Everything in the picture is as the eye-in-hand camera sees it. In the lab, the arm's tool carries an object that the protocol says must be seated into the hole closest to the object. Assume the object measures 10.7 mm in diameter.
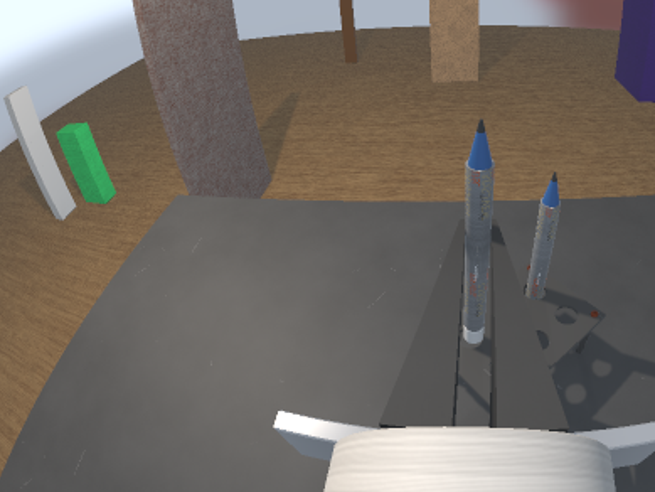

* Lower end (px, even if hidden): (473, 336)
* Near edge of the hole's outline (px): (469, 348)
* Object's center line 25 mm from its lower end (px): (474, 310)
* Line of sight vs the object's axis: 33°
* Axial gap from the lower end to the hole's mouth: 3.7 mm
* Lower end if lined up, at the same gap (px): (470, 334)
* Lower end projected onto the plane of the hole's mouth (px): (473, 340)
